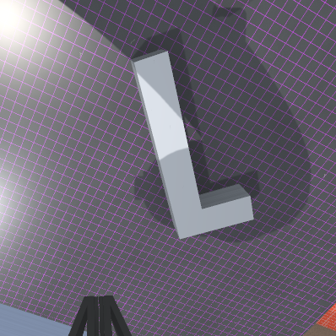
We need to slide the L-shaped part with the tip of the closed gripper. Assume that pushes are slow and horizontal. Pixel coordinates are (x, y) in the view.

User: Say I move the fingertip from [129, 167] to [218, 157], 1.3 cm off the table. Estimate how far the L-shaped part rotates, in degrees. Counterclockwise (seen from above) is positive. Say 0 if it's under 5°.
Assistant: -23
